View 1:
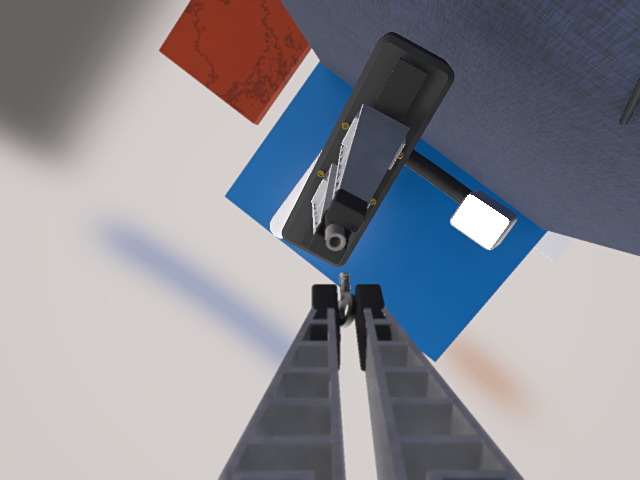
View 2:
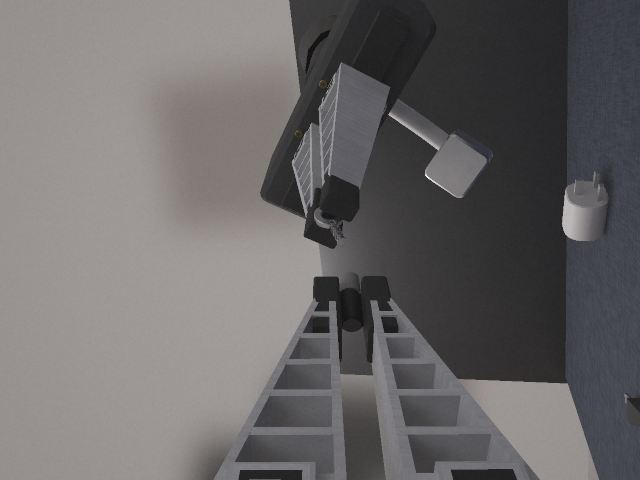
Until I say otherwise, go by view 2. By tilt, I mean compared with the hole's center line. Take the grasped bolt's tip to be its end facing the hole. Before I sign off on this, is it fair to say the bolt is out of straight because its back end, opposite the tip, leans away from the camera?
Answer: No

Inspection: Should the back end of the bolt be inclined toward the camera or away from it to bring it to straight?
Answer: The back end should be inclined 11° away from the camera.

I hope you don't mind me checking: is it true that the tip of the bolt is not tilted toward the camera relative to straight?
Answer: Yes

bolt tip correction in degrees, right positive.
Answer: -18

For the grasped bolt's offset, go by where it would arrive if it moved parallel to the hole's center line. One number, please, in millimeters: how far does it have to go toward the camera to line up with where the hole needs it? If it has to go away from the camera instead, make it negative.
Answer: -4.3 mm

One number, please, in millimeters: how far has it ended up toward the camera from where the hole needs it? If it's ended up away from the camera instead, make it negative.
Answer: +4.3 mm

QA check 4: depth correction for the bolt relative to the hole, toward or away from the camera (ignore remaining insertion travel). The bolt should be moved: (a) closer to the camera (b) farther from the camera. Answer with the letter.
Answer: b

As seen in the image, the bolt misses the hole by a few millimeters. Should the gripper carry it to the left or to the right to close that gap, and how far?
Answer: To the right, 1.9 mm

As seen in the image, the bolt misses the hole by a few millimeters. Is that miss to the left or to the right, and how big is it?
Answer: To the left, 1.9 mm
